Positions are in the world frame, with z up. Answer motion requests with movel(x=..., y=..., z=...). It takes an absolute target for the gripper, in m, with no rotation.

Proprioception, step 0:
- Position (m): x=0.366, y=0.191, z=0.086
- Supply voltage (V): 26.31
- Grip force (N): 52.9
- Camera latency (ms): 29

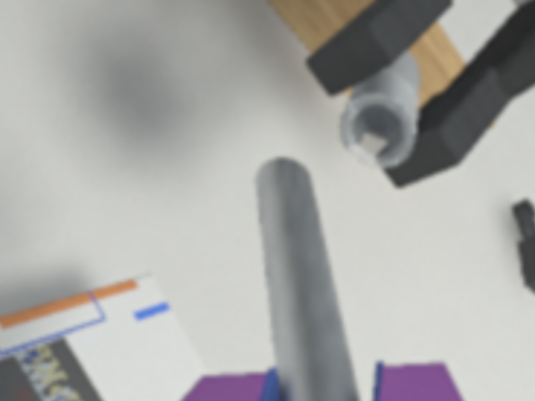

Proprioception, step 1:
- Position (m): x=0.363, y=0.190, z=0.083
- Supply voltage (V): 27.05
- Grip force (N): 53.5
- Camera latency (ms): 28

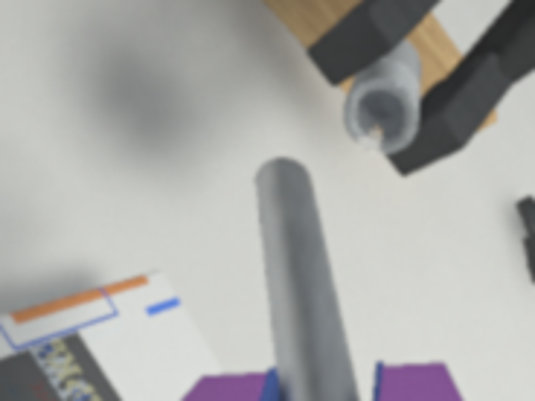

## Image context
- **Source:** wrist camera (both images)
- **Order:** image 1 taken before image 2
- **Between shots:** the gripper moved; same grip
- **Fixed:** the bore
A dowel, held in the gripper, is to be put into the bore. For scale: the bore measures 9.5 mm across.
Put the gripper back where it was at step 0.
movel(x=0.366, y=0.191, z=0.086)
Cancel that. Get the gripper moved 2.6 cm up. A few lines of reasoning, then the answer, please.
Now at x=0.363, y=0.190, z=0.083
Move by x=0.000, y=0.000, z=0.026
x: 0.363 + 0.000 = 0.363
y: 0.190 + 0.000 = 0.190
z: 0.083 + 0.026 = 0.109
So: movel(x=0.363, y=0.190, z=0.109)
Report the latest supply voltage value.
27.05 V
